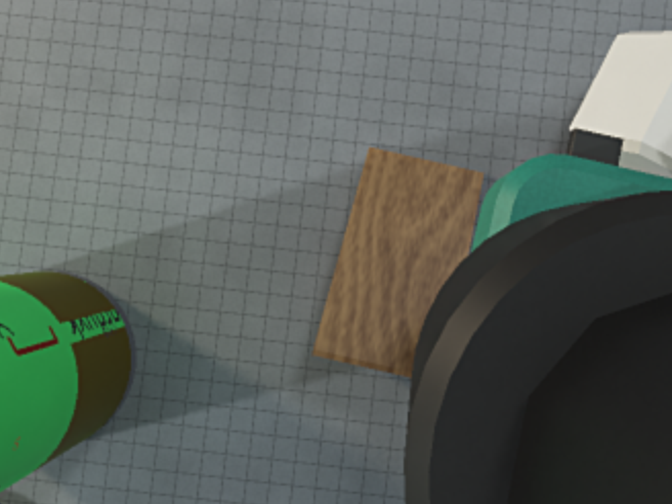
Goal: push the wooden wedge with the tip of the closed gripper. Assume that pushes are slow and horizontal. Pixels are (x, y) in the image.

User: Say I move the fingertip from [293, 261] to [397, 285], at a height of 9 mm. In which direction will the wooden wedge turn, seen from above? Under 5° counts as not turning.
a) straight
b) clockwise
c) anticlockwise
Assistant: a
